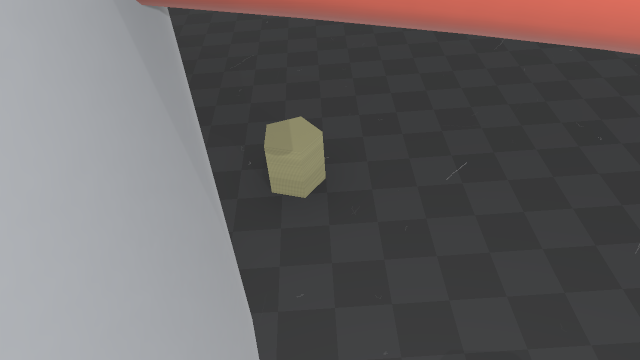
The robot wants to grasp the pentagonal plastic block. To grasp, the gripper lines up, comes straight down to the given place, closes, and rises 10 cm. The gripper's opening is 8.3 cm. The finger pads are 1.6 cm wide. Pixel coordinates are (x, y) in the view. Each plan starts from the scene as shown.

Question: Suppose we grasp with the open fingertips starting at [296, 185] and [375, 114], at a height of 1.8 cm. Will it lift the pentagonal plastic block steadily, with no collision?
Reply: No

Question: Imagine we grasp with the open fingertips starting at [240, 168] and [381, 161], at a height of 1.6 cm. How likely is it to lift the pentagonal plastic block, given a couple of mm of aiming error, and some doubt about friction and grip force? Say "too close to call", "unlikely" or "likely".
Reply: likely

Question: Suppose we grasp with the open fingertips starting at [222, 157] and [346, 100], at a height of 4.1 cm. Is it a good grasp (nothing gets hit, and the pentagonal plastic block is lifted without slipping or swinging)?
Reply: No

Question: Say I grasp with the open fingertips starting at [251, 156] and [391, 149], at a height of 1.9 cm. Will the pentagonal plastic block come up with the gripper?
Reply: Yes.

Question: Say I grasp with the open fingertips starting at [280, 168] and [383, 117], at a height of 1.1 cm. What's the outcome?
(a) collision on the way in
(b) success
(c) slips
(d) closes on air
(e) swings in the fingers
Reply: a

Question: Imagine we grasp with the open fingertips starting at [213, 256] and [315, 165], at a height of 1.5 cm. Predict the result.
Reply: A finger hits the pentagonal plastic block on the way in.

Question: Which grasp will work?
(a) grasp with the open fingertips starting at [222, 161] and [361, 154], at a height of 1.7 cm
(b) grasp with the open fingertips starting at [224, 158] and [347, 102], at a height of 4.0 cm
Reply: (a)

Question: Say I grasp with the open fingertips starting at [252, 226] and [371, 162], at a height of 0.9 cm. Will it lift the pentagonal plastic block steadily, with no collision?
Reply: No
